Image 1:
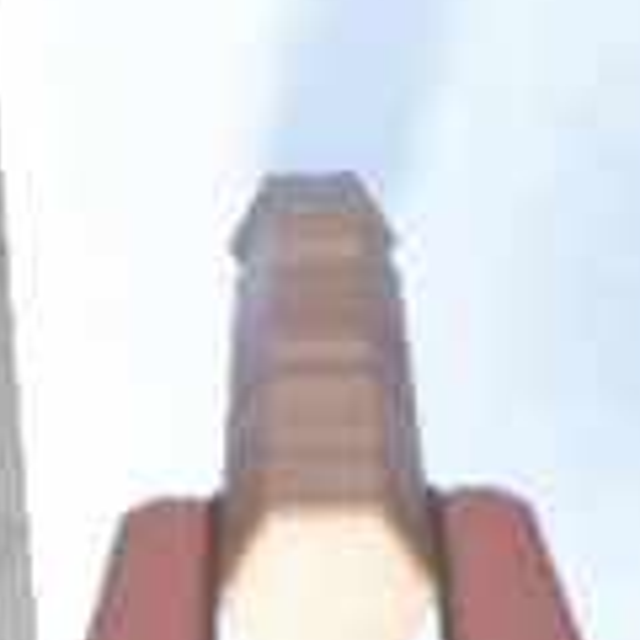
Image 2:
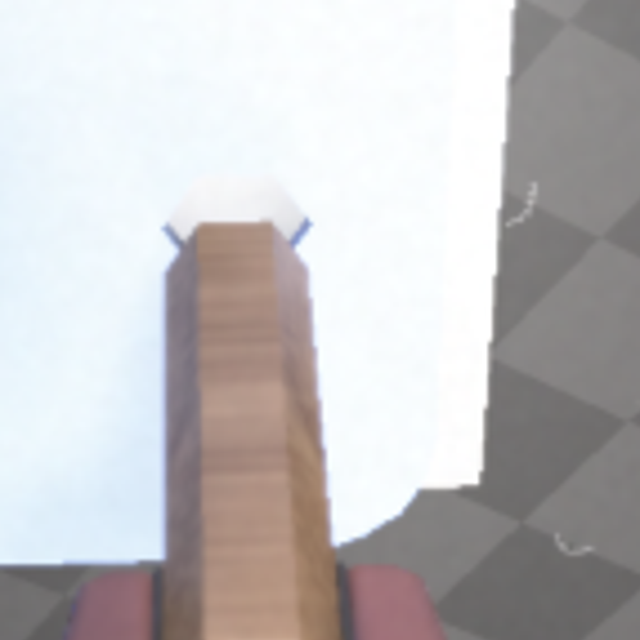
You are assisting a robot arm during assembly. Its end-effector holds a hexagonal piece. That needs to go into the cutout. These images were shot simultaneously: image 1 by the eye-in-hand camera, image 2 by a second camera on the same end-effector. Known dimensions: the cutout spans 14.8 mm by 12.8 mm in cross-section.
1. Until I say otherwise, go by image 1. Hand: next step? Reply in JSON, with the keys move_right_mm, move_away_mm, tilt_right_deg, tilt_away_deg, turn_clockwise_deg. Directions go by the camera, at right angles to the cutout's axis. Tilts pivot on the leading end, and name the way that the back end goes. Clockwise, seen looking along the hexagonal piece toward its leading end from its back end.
{"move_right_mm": -0.2, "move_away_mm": -0.1, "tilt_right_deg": 0, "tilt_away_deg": 0, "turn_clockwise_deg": 0}
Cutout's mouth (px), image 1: (312, 244)
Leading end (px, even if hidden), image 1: (316, 274)
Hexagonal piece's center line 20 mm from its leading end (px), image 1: (320, 384)
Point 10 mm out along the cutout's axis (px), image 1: (314, 292)
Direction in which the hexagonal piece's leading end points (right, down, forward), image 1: [0.03, -0.26, 0.96]
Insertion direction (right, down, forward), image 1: [0.03, -0.26, 0.96]
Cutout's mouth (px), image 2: (237, 226)
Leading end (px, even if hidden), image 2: (236, 266)
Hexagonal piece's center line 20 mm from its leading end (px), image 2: (242, 419)
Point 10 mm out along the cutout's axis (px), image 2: (240, 295)
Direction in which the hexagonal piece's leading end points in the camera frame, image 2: [0.01, -0.59, 0.80]
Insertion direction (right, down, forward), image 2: [0.01, -0.60, 0.80]
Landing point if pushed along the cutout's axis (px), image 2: (234, 225)
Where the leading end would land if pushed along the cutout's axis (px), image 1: (315, 245)
